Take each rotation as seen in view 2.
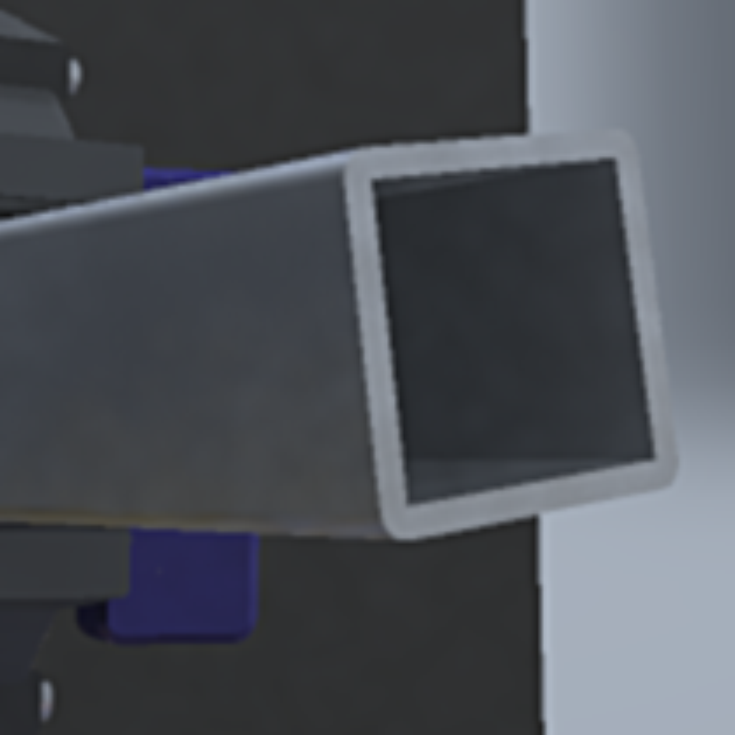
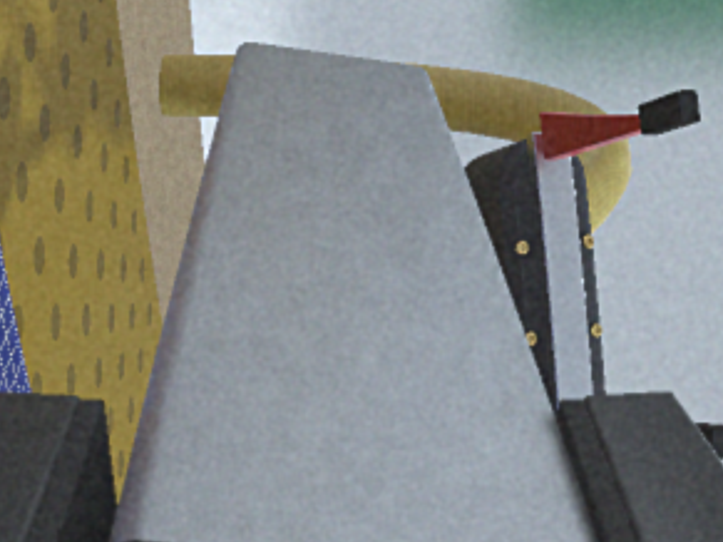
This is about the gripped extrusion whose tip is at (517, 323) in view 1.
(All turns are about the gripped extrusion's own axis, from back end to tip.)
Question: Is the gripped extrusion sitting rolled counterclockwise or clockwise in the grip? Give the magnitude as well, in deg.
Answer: 9° clockwise
